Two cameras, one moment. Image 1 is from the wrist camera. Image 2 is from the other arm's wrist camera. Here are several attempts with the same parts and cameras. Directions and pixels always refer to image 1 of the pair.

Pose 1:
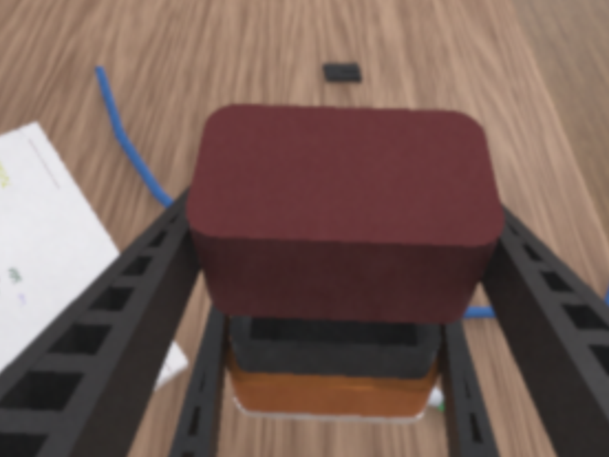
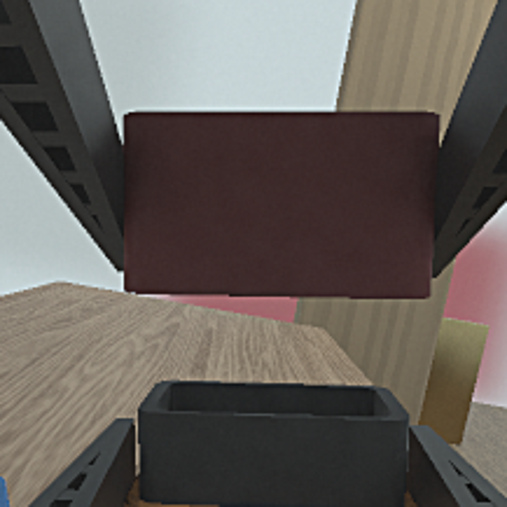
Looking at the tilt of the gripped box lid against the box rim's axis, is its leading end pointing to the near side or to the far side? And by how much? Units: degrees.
0 degrees

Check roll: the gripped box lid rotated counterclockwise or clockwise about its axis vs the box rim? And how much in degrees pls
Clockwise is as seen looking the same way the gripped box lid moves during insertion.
0 degrees

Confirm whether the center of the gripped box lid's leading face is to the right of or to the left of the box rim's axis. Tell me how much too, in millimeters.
0 mm

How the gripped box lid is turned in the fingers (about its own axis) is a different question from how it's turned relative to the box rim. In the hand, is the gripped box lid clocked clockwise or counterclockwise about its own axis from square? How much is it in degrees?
0 degrees
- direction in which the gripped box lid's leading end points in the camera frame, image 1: [0.00, 0.71, 0.71]

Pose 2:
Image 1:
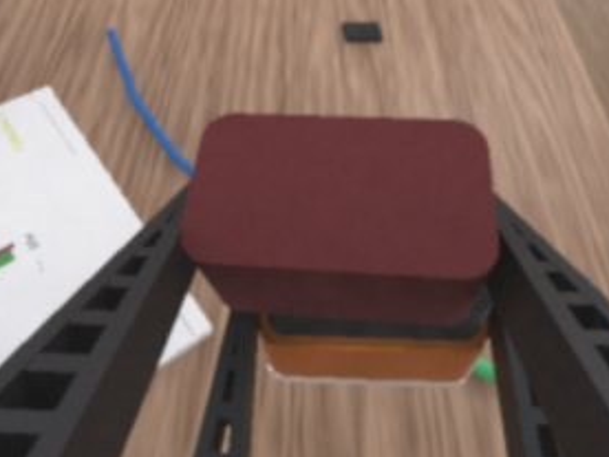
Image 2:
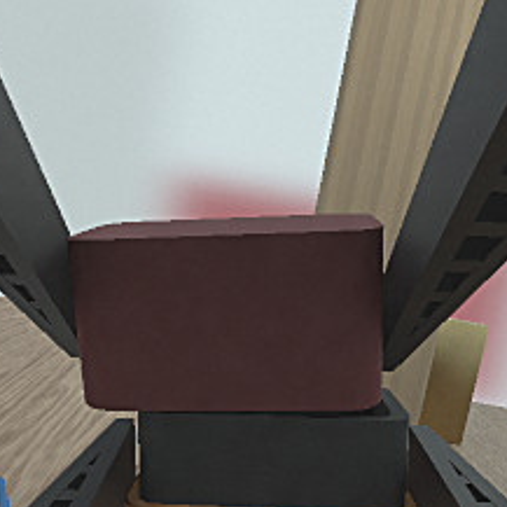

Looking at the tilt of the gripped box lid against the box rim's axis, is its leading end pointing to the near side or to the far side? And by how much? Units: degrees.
7 degrees to the far side

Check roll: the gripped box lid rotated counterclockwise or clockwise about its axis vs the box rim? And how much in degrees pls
3 degrees clockwise

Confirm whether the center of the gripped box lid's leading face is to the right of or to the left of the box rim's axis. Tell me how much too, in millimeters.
8 mm left

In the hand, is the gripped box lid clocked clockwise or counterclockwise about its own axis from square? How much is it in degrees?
3 degrees clockwise
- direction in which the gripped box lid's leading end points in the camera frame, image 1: [0.08, 0.58, 0.81]

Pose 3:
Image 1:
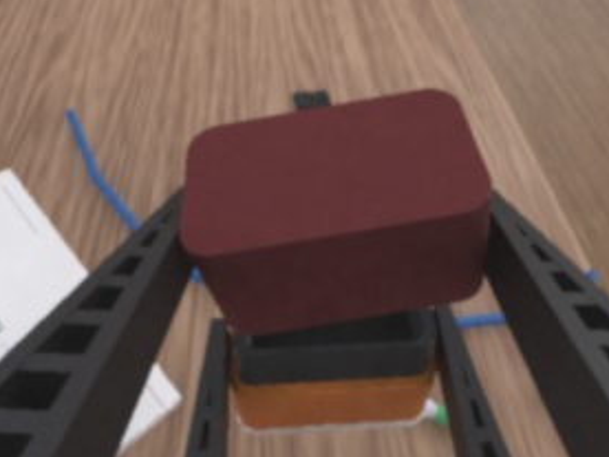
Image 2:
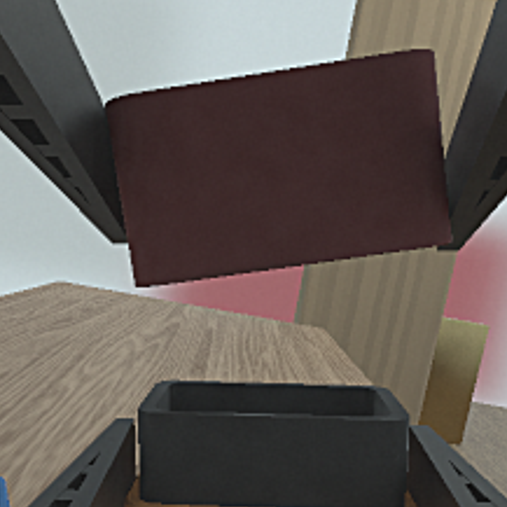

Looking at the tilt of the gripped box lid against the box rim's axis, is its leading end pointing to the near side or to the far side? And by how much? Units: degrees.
2 degrees to the far side

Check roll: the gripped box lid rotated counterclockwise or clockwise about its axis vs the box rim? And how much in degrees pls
2 degrees counterclockwise

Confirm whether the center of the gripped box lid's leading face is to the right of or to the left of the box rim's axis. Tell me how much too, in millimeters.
3 mm right

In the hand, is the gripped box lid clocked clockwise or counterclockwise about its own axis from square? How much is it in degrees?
8 degrees counterclockwise
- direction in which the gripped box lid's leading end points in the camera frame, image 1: [0.16, 0.72, 0.67]

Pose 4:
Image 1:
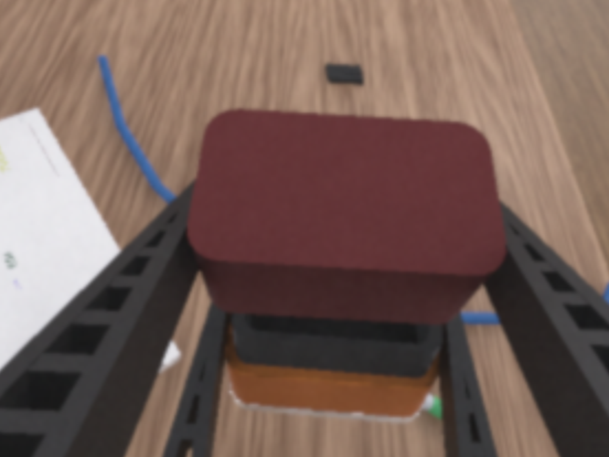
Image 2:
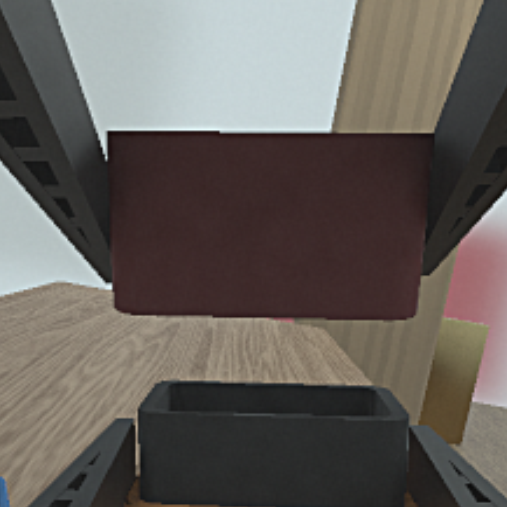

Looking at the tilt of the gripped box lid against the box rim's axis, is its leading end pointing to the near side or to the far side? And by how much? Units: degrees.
9 degrees to the far side

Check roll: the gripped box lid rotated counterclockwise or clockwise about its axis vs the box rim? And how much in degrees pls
2 degrees counterclockwise

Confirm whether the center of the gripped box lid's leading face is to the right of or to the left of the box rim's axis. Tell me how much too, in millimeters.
2 mm left

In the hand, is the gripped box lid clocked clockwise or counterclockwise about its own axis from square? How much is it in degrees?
0 degrees
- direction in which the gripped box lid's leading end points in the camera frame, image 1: [-0.04, 0.59, 0.80]

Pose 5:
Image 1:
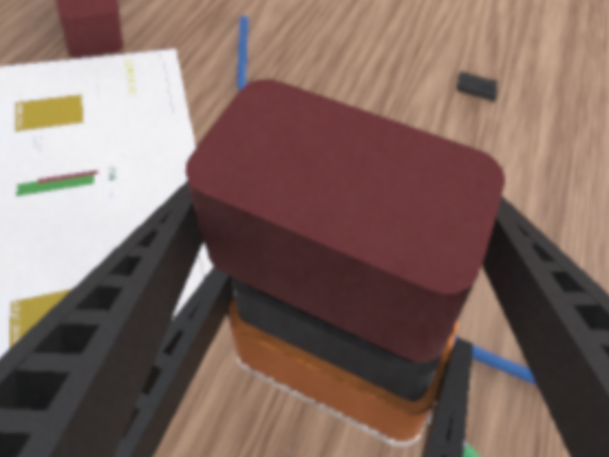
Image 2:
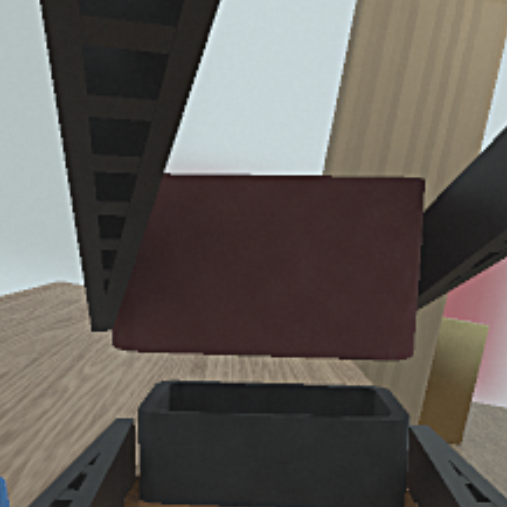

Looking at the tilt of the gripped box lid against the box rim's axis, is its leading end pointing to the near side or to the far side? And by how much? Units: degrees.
1 degree to the far side

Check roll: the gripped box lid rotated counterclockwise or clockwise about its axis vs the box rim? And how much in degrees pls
0 degrees

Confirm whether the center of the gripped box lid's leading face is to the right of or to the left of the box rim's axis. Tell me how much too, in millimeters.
2 mm left

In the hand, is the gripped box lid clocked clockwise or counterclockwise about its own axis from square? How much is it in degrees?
23 degrees clockwise
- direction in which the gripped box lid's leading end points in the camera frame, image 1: [0.00, 0.69, 0.72]
